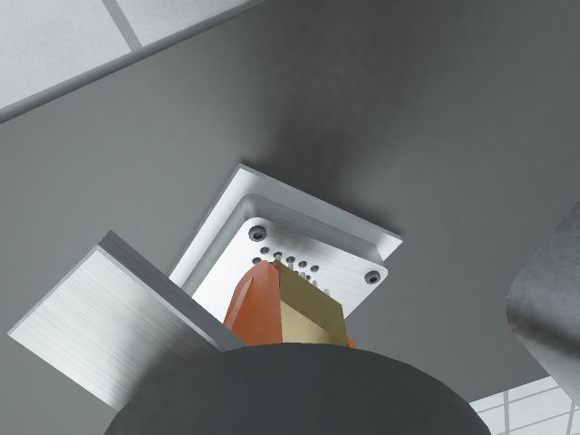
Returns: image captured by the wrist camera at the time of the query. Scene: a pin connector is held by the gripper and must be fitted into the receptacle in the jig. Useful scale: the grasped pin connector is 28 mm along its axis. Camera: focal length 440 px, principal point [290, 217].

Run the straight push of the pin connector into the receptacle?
No. Tilt the pin connector's back end 7 deg right and 17 deg away from the camera, pivoting on its leading end. Turn it 6 deg counterclockwise, as seen from its back end. Move the pin connector 2.6 mm left and 1.8 mm towards the camera. Then slide it straight in.
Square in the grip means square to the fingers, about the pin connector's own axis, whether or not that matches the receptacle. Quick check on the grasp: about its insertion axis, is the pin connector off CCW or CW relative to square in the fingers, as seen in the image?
CCW
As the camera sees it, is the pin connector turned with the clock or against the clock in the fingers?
against
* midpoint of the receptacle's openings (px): [286, 265]
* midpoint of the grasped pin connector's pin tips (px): [297, 279]
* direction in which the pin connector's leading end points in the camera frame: [0.01, -0.40, 0.92]
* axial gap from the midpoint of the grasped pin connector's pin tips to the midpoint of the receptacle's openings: 5.9 mm
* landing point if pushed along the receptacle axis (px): [294, 266]
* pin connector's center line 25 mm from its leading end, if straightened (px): [313, 343]
